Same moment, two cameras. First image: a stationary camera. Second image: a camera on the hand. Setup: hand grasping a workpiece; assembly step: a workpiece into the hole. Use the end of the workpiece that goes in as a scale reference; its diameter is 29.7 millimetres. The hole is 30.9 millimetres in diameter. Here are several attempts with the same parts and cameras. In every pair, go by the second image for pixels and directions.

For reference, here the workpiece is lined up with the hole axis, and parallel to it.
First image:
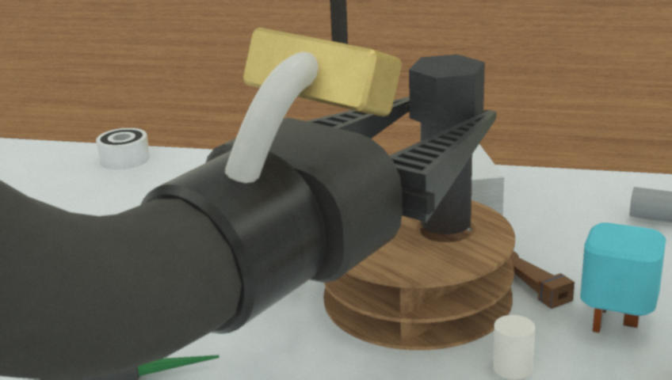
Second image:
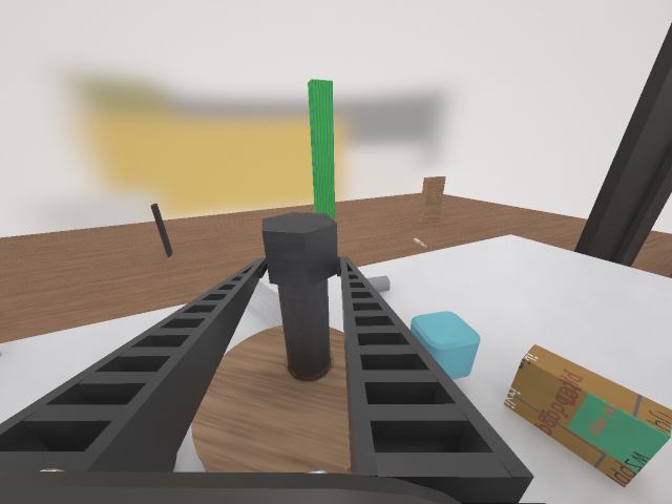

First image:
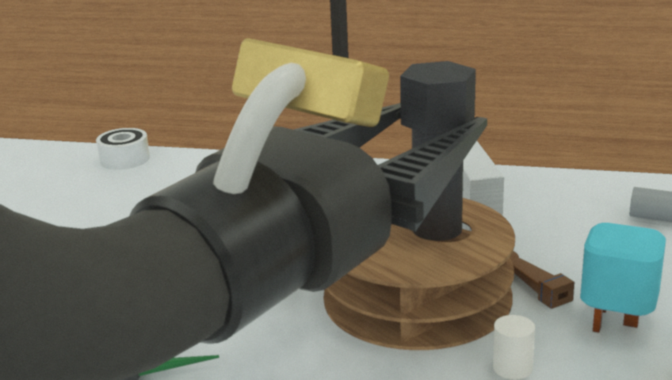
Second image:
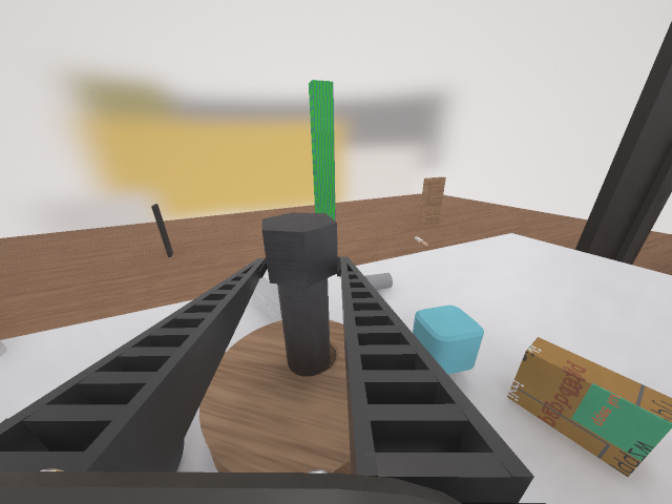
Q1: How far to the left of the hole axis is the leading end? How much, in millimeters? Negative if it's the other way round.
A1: 4.1
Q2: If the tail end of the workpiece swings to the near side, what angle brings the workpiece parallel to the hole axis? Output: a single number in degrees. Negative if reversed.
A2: 1
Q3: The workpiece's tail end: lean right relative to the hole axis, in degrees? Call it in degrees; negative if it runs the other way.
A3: 0

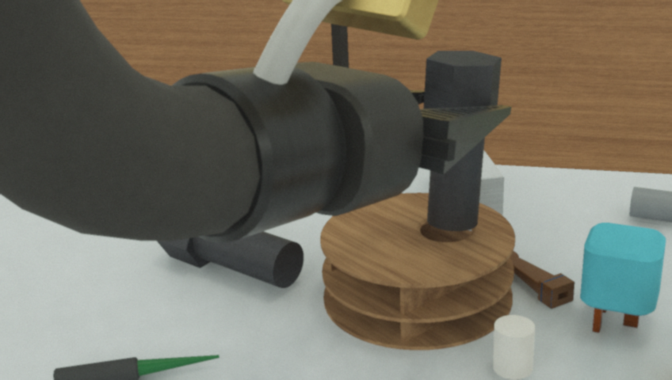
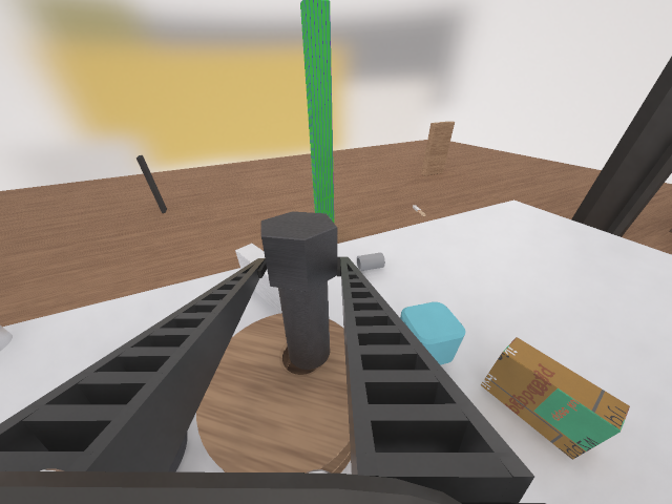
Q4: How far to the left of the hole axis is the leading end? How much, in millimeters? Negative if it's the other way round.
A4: -5.1
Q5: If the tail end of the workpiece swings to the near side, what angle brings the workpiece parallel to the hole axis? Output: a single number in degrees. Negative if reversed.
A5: 6
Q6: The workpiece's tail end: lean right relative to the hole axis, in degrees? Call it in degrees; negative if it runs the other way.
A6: 2

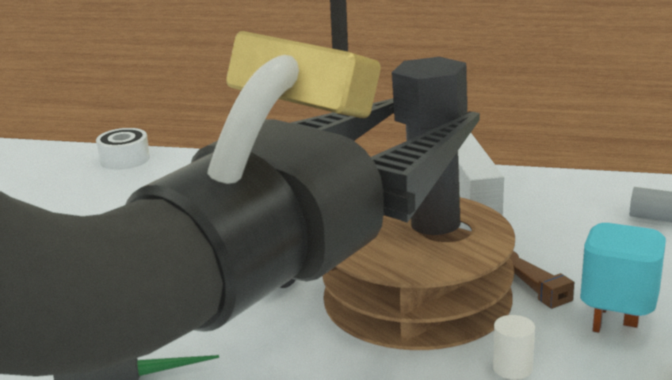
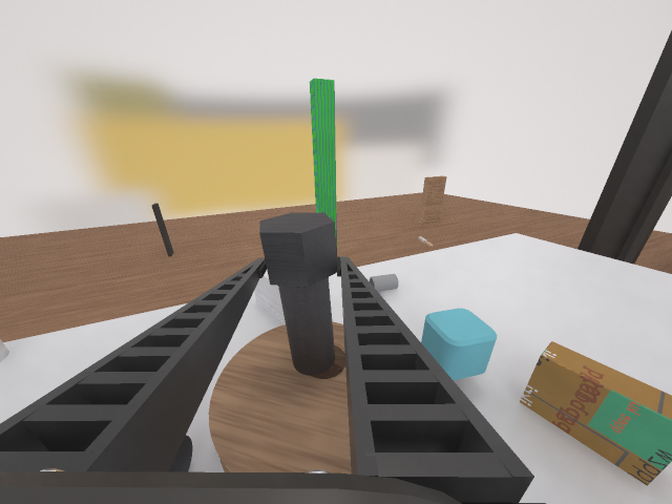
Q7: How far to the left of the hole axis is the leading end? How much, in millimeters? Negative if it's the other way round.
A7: 7.1
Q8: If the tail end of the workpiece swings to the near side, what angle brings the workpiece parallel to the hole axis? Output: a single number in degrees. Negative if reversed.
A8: 0
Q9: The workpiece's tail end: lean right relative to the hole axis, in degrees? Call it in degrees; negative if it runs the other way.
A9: -3

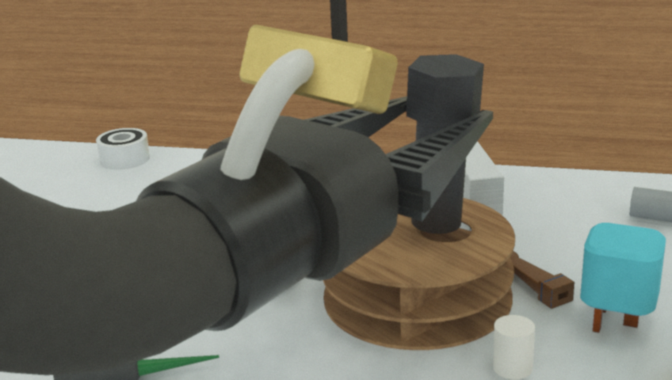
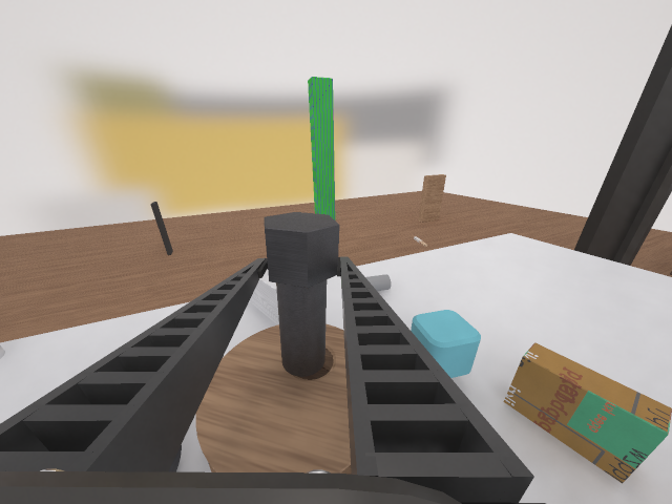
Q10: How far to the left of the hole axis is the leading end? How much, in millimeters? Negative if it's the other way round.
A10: 5.4
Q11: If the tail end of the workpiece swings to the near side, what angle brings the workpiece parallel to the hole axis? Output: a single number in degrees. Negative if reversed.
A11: 1
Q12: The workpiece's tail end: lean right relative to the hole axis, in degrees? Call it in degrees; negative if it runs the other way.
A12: 3

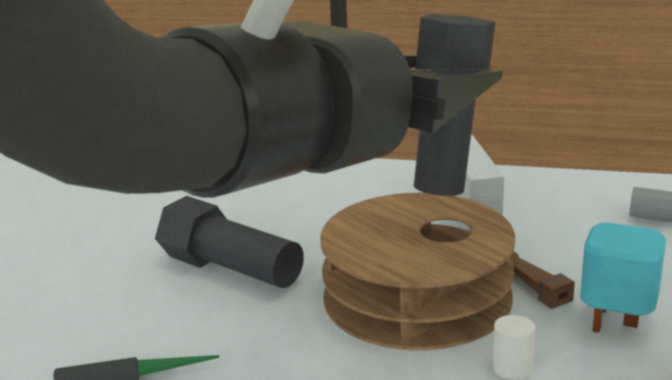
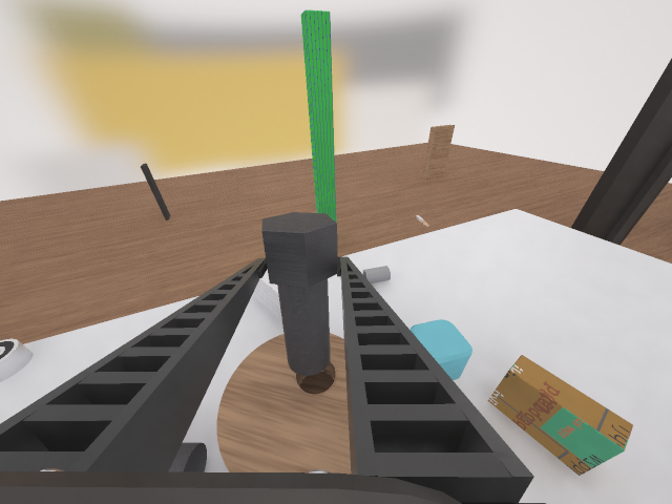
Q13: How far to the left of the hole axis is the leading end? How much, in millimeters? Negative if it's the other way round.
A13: 3.1
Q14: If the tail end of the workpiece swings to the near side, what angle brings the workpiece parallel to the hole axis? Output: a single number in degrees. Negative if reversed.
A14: 10
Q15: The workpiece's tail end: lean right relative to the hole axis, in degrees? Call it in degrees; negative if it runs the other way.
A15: 3
